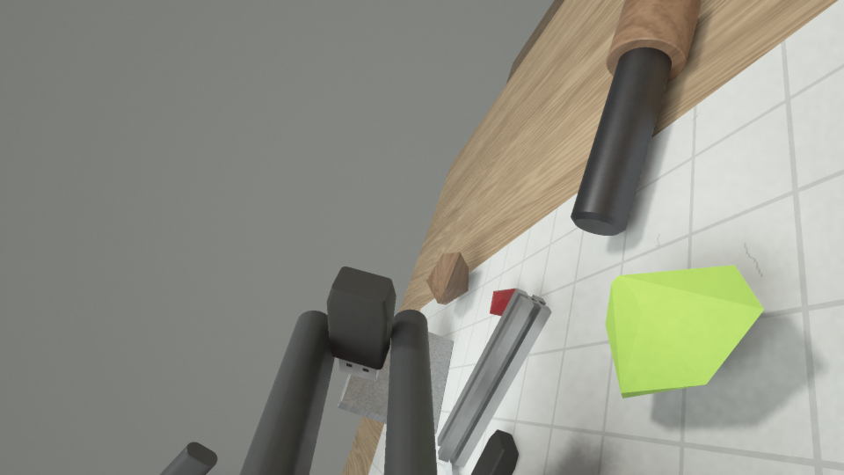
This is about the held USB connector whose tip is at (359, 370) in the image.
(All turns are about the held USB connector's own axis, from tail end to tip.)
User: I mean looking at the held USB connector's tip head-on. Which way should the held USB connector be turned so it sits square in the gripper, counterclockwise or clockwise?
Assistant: Clockwise

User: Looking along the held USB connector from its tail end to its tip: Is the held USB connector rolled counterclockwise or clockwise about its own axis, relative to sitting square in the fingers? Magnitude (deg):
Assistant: Clockwise, 15°
